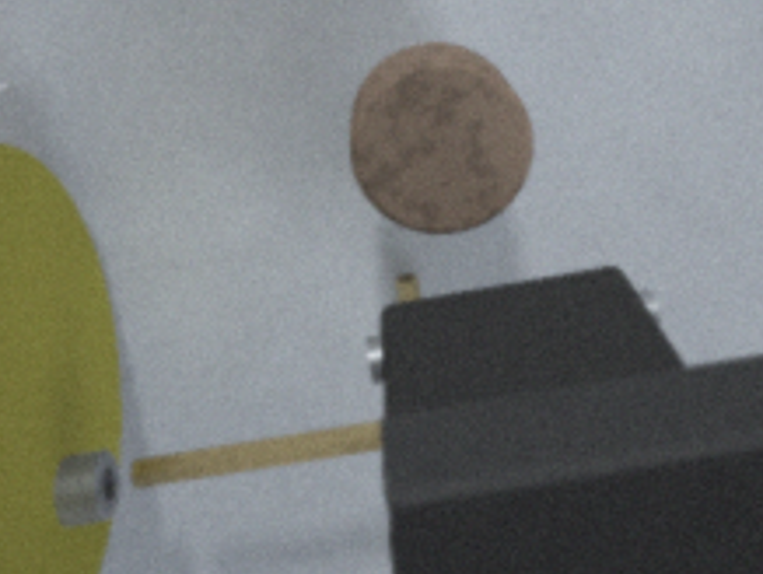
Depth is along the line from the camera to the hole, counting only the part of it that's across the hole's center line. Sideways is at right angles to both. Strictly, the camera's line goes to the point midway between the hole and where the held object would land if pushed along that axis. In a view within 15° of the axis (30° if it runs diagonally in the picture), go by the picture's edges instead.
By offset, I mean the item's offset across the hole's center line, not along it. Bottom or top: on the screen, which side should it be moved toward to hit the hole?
bottom
